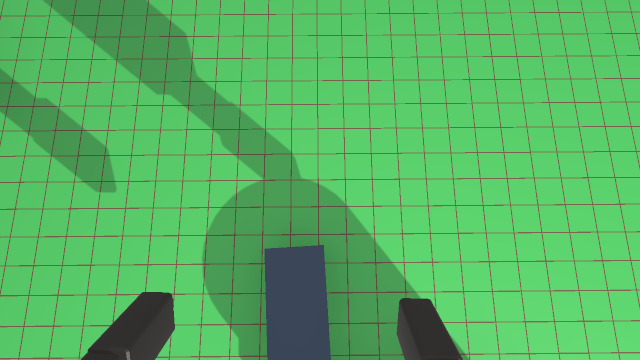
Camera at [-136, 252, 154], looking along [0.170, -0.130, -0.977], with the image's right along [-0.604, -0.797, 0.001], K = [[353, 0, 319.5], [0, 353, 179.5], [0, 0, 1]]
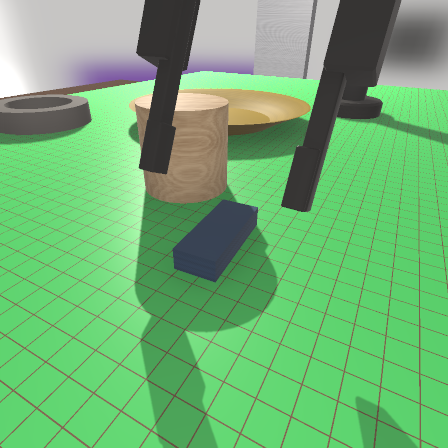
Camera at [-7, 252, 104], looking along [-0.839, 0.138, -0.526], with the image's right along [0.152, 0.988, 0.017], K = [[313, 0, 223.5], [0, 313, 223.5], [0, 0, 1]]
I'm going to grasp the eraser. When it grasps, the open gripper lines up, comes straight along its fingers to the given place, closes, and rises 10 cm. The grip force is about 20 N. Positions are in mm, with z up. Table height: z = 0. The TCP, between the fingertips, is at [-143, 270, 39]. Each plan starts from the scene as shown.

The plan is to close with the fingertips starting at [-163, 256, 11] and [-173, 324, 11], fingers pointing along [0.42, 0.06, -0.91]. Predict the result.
It slips out of the fingers as they lift.

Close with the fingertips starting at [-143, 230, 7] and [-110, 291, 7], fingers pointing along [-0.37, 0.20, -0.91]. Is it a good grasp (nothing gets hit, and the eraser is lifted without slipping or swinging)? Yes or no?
Yes
